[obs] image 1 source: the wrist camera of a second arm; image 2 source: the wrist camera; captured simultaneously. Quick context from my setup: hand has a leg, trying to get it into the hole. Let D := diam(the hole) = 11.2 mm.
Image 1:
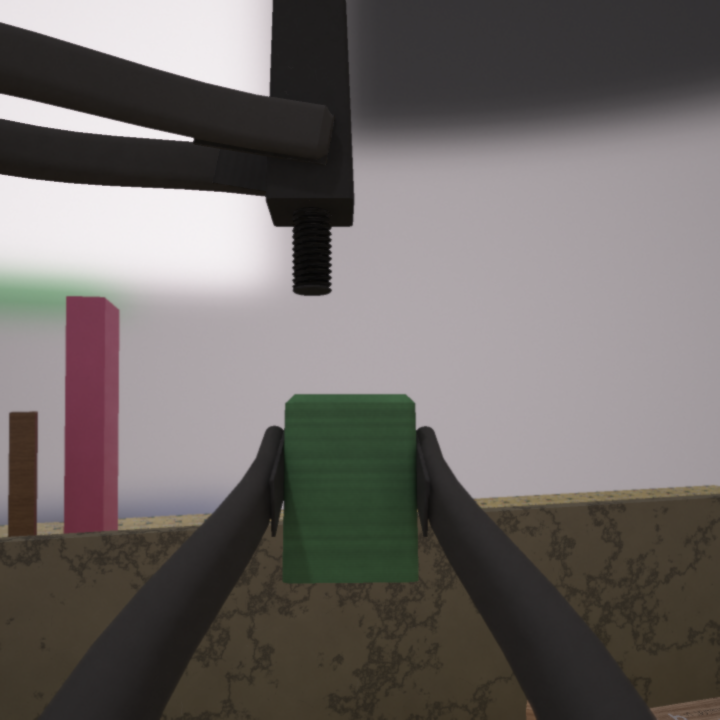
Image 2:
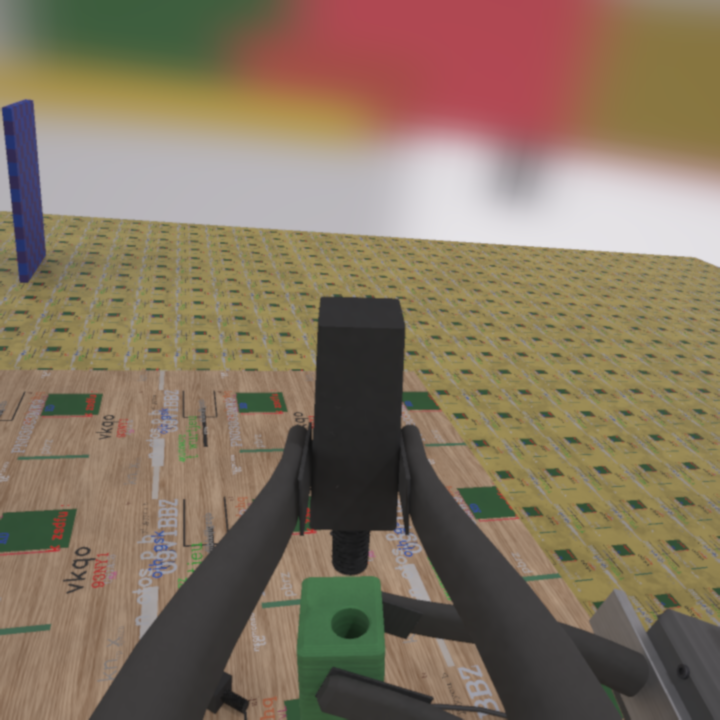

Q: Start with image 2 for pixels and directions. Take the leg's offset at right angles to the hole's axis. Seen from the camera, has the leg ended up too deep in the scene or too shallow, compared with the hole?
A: Too shallow
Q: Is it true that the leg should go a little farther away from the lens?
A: Yes
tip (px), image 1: [312, 292]
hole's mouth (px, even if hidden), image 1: [328, 397]
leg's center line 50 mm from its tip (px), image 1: [311, 99]
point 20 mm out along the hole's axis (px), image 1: [329, 315]
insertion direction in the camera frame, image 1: [0.00, 0.99, -0.15]
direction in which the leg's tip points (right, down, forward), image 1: [0.01, 0.99, -0.11]
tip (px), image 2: [350, 563]
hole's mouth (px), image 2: [350, 621]
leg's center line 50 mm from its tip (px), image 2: [357, 397]
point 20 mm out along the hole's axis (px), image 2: [349, 568]
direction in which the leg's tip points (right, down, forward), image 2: [-0.04, 0.90, 0.43]
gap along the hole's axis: 25.9 mm
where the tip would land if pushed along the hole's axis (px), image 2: [350, 633]
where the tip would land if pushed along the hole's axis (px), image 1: [311, 397]
